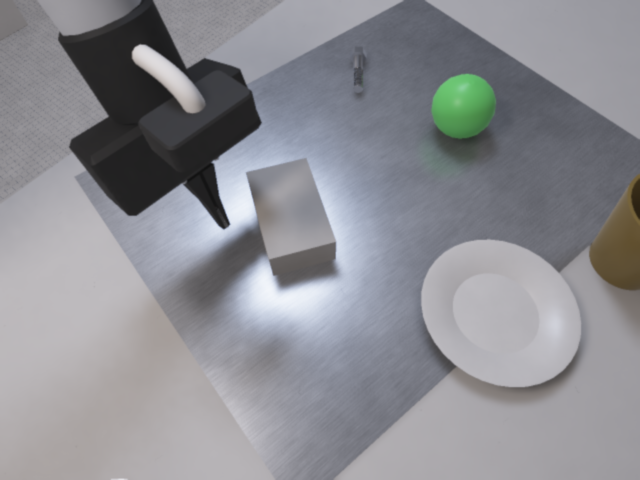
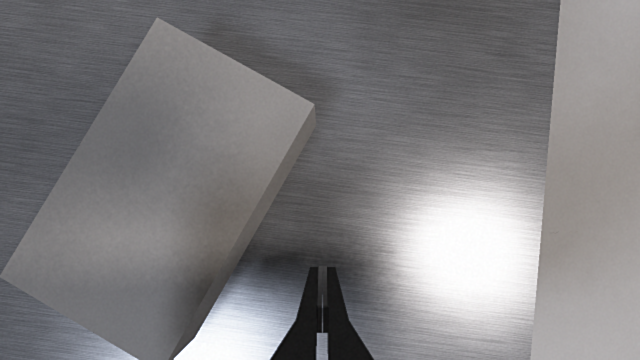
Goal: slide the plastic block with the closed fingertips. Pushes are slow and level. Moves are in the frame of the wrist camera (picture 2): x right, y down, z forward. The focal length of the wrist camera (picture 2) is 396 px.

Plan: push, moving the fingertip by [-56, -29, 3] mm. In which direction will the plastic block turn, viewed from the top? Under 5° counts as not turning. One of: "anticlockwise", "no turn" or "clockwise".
no turn

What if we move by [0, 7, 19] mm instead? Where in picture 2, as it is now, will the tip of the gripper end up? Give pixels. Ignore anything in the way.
[322, 282]
